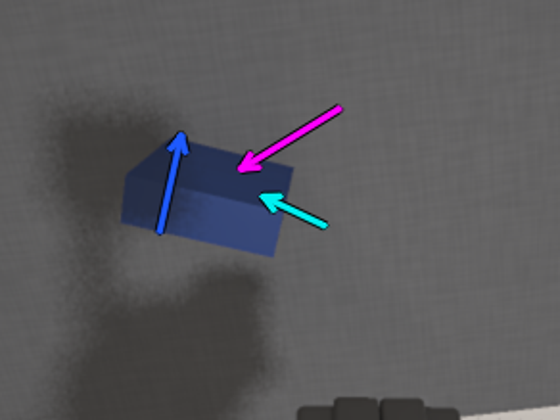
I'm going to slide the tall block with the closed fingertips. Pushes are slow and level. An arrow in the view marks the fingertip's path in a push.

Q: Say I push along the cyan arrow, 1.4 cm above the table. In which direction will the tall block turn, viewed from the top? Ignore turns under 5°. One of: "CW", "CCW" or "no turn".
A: no turn
